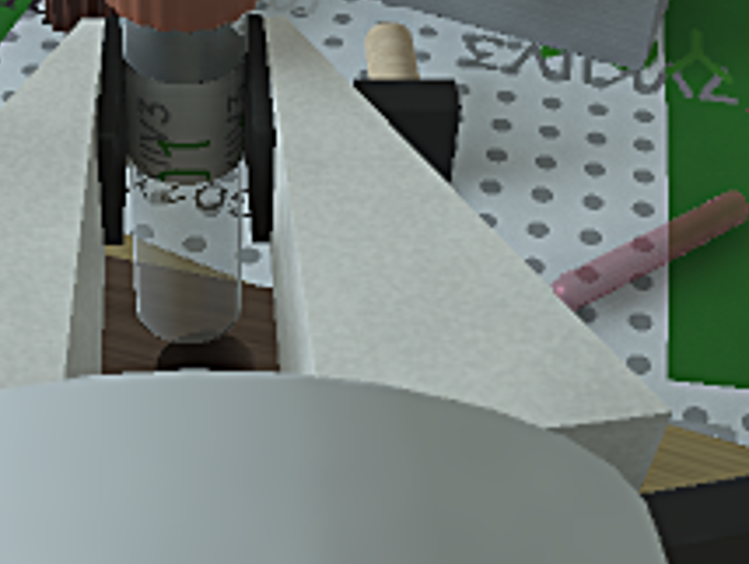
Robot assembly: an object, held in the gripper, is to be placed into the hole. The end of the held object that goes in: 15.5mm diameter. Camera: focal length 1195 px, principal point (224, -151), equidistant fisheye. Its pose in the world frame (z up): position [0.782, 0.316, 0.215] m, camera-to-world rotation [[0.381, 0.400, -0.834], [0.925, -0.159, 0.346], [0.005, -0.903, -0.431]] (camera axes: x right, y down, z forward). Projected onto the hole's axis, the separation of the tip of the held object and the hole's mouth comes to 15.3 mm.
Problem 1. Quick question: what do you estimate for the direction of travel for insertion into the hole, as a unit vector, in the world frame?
[0.00, 0.00, -1.00]

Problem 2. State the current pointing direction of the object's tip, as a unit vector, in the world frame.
[0.00, 0.00, -1.00]

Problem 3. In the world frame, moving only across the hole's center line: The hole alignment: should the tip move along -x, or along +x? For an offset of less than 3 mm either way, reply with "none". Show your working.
Move right ≈ 2.6 mm, along [0.36, 0.93, 0.00]
Move to the far side ≈ 1.0 mm, along [-0.93, 0.36, 0.00]
x: 2.6 × 0.36 + 1.0 × -0.93 = 0.0 mm
Answer: none

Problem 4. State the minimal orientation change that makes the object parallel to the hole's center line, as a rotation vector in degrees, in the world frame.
[0, 0, 0]

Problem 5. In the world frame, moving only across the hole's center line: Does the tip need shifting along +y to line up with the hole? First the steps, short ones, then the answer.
Move right ≈ 2.6 mm, along [0.36, 0.93, 0.00]
Move to the far side ≈ 1.0 mm, along [-0.93, 0.36, 0.00]
y: 2.6 × 0.93 + 1.0 × 0.36 = 2.8 mm
Answer: yes

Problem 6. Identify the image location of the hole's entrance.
(206, 368)

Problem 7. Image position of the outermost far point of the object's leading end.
(188, 276)

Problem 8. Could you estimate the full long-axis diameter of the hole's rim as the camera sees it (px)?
102 px

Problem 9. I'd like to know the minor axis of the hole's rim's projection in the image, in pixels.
76 px

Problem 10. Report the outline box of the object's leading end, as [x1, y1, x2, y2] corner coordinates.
[142, 277, 235, 343]

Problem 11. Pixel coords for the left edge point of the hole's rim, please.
(155, 369)

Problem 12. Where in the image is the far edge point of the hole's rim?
(206, 331)

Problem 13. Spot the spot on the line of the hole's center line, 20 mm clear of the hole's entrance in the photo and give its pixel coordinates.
(206, 283)

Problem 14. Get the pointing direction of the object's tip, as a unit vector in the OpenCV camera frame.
[-0.01, 0.90, 0.43]

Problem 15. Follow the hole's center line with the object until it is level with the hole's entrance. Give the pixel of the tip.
(190, 373)
